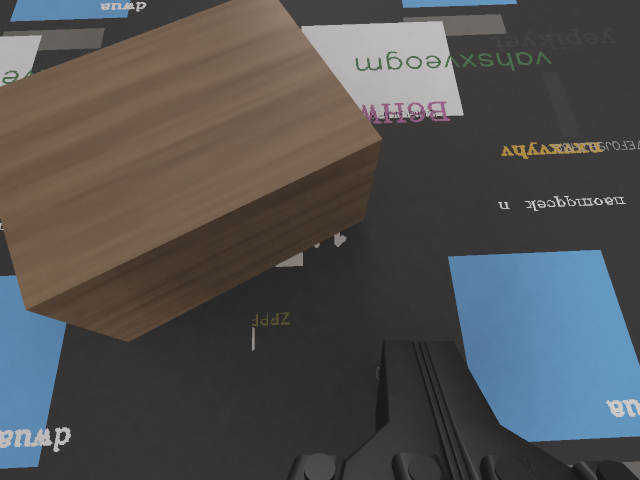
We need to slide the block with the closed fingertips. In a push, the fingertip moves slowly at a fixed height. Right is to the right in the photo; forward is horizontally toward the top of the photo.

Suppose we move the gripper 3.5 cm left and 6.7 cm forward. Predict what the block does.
It slides, and turns counterclockwise by about 25° (seen from above).

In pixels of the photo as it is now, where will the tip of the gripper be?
(276, 142)

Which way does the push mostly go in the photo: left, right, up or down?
up

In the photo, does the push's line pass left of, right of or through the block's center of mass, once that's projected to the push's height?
Right of it
